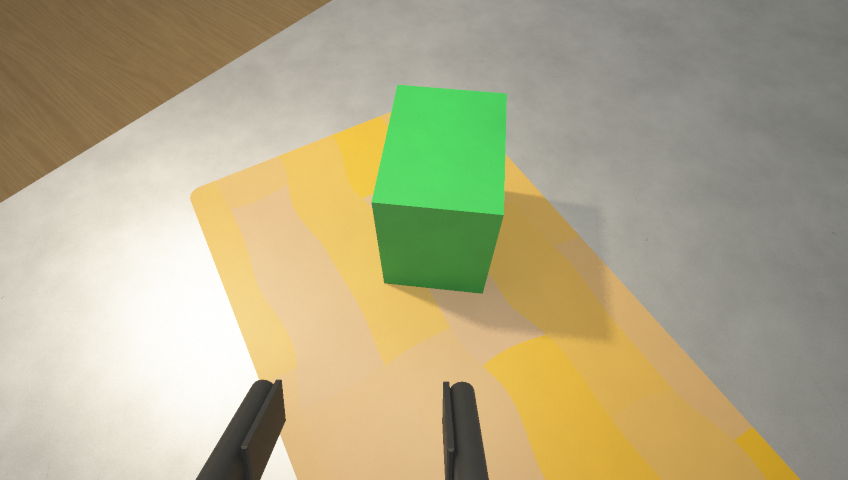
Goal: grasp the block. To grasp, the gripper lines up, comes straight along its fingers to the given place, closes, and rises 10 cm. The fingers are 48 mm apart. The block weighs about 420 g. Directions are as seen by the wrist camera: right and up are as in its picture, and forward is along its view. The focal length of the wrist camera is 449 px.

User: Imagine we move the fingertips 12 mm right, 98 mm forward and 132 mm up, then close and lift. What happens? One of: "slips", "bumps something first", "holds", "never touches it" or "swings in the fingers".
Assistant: never touches it

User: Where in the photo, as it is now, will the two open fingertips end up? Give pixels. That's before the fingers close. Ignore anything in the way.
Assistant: (366, 79) and (458, 80)

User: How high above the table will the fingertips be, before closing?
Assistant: 105 mm
